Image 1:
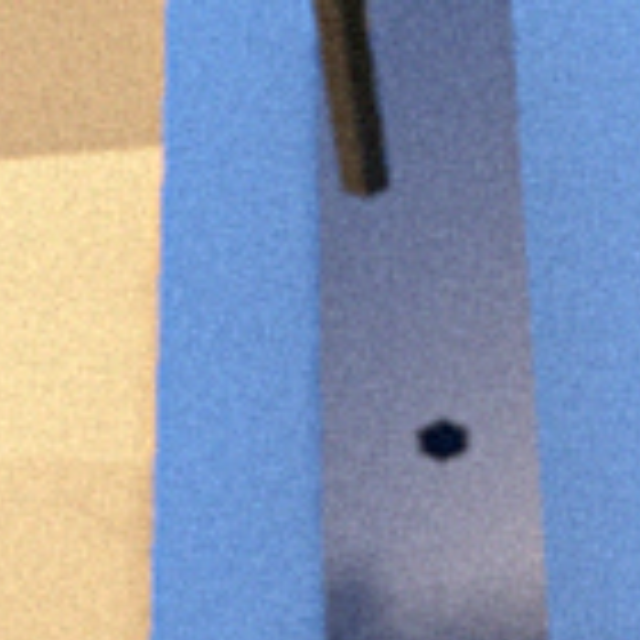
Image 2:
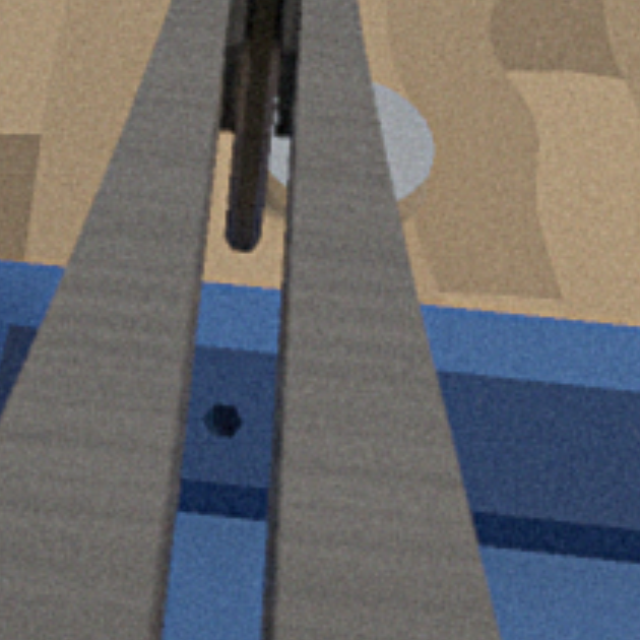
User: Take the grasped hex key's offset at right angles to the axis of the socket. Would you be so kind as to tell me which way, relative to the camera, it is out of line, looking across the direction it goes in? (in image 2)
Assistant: Away from the camera
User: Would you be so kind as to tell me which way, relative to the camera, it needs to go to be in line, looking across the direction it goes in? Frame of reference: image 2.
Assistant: Toward the camera
